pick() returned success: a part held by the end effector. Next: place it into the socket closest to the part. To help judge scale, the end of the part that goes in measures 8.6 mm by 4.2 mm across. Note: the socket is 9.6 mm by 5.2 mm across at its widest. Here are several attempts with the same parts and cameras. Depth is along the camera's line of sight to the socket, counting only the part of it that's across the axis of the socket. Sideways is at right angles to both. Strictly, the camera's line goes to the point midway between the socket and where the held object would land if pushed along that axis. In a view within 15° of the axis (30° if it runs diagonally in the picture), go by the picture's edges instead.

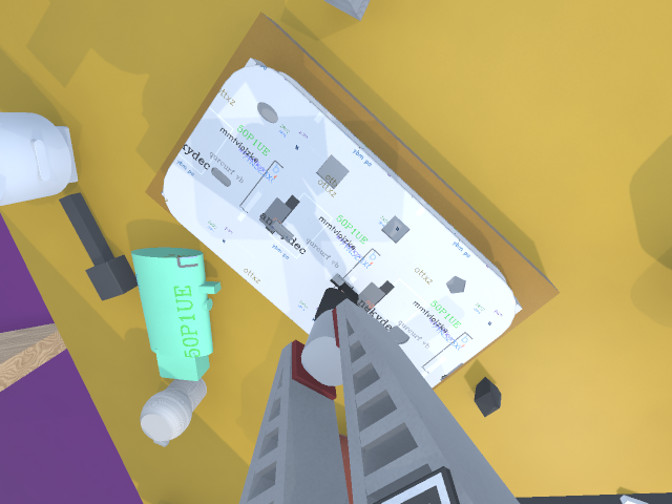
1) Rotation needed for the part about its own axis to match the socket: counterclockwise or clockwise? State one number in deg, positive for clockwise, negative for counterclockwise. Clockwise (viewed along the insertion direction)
-2

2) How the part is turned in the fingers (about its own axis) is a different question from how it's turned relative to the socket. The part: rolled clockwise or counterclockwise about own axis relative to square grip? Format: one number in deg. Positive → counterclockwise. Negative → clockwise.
4

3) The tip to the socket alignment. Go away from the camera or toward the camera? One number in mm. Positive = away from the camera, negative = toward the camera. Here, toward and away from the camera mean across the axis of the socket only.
-2

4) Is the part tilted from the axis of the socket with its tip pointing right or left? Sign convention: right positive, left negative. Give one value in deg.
-3

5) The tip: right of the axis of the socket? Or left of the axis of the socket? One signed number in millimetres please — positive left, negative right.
-4

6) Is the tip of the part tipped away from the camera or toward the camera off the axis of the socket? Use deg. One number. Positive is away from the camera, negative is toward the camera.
1

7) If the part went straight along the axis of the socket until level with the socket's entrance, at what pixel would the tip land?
(348, 290)

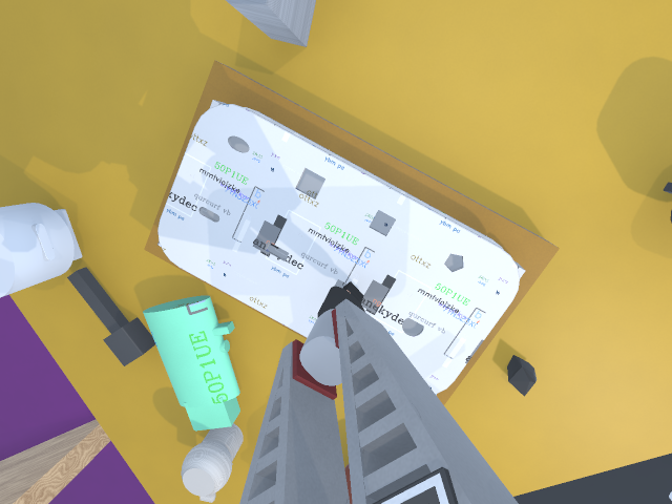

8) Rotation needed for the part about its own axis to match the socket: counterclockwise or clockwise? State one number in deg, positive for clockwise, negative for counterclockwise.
-20

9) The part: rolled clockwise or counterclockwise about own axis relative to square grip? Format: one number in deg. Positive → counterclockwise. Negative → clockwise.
0

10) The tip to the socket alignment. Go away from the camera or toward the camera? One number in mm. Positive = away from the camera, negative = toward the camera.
2

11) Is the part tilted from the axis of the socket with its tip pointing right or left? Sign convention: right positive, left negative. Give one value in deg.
1

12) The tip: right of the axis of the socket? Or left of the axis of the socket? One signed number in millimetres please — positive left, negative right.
-4

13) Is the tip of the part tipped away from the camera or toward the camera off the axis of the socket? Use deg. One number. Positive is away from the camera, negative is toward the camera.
-4

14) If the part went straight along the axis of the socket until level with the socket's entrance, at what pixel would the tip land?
(354, 288)

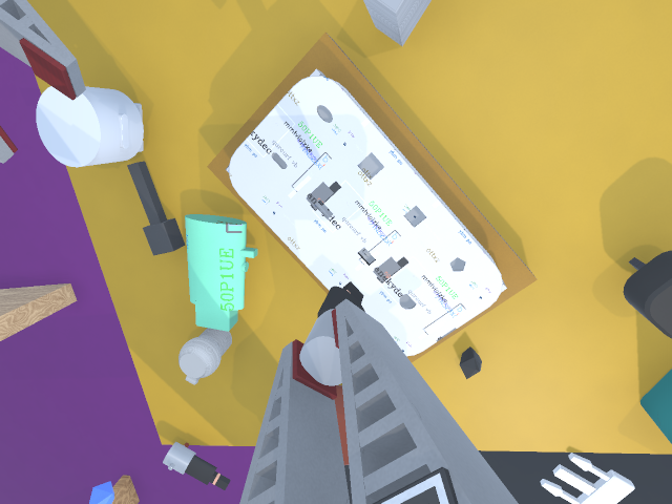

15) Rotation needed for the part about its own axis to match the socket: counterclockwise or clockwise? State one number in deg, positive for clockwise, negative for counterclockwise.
0

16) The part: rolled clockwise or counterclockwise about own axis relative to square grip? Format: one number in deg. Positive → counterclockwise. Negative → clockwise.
0

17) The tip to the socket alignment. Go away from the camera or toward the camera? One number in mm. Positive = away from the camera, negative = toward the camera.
0

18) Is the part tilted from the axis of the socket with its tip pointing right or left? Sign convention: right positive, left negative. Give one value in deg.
0

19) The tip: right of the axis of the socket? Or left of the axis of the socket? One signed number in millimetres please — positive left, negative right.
0

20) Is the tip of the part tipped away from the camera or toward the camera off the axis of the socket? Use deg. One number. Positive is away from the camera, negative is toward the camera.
0

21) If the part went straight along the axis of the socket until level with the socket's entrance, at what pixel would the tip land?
(366, 256)

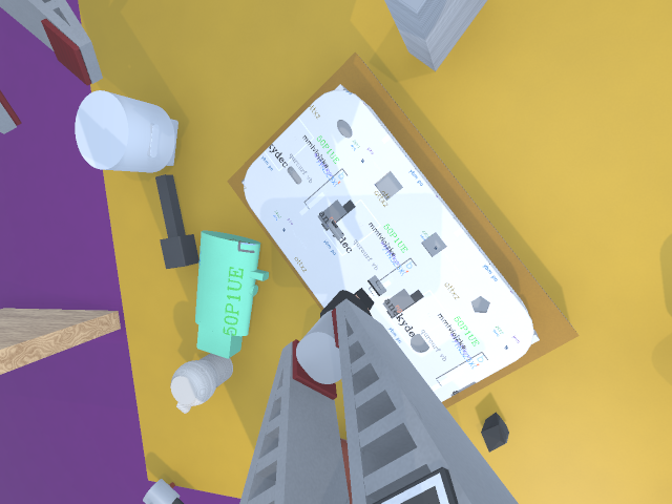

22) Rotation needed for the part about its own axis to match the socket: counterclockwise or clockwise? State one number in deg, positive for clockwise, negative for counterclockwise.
2

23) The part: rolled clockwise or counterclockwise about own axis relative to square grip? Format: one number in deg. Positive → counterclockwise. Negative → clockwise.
0

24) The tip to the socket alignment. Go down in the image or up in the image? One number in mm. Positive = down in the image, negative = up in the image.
0

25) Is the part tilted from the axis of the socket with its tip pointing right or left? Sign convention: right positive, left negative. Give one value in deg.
-1

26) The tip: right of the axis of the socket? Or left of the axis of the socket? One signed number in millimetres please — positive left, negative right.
0

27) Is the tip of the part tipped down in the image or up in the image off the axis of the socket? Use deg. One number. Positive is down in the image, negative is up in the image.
-6

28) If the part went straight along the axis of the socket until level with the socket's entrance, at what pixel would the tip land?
(377, 285)

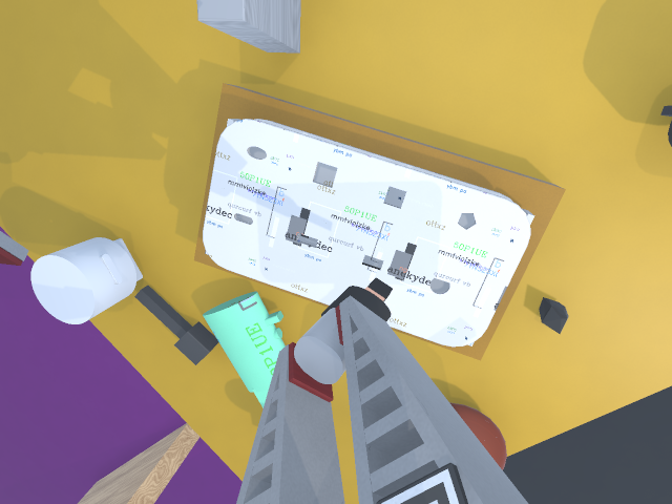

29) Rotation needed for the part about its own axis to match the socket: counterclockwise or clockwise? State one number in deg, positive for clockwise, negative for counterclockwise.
-9

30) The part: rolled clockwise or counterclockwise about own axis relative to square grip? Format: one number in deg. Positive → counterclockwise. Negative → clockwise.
21

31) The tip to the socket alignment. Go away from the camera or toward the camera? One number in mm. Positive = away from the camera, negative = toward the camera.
2

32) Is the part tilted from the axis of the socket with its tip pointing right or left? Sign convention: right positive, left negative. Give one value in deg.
15

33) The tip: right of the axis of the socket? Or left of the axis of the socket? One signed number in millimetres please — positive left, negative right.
-7

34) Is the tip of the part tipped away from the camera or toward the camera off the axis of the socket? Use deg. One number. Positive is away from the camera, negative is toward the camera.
-8

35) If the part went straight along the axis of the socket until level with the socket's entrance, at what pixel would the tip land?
(387, 263)

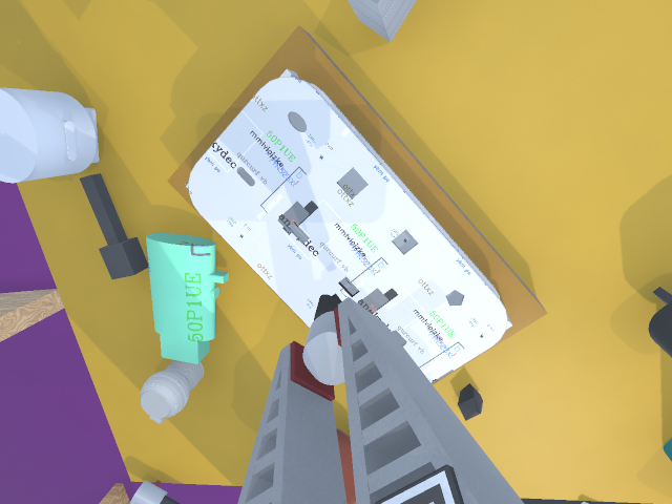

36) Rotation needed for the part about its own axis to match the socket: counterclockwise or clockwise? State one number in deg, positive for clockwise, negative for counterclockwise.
-6

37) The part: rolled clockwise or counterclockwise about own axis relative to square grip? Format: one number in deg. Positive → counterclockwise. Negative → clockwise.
-6

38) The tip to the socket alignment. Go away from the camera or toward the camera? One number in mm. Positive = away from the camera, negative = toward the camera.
-3

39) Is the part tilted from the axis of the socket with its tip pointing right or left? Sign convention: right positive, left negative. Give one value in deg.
-5

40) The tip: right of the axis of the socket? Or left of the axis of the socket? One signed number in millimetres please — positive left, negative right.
2

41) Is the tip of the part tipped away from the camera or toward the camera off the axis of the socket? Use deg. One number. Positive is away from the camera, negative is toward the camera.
10

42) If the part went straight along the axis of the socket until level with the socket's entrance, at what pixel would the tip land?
(342, 291)

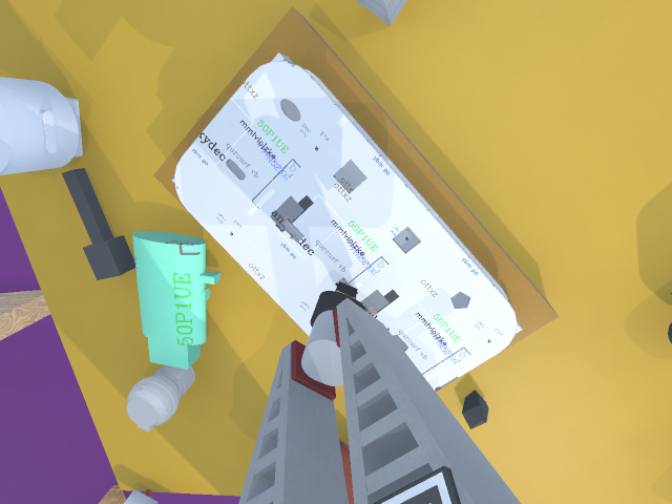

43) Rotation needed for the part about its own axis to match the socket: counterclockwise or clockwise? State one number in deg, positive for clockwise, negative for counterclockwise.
24

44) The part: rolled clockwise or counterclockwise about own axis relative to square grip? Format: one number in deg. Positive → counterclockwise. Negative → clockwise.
24

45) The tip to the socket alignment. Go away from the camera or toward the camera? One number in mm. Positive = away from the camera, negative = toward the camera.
0

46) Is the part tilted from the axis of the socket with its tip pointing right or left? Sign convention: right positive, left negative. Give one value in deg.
-4

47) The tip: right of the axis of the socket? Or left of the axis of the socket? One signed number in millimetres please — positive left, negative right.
0

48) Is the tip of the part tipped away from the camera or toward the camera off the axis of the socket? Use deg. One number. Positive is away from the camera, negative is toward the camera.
0

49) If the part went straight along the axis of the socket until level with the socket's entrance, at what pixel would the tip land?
(346, 288)

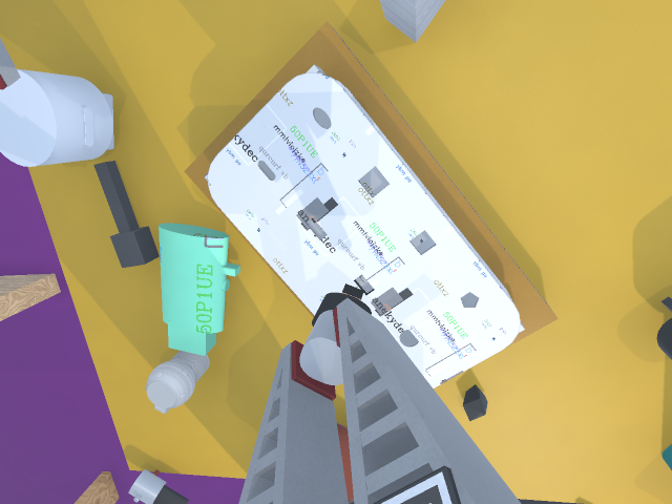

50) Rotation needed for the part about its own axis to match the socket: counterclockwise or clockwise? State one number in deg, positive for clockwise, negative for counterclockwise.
30

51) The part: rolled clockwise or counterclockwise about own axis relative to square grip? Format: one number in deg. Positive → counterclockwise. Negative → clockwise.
28

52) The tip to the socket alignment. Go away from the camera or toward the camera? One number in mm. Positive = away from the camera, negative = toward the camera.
2

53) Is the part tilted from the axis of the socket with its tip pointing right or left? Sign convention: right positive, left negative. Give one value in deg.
0

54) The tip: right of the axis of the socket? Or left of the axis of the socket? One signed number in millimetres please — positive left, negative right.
4

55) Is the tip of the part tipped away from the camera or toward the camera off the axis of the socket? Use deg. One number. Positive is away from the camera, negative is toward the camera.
0

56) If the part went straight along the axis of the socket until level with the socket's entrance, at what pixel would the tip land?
(357, 278)
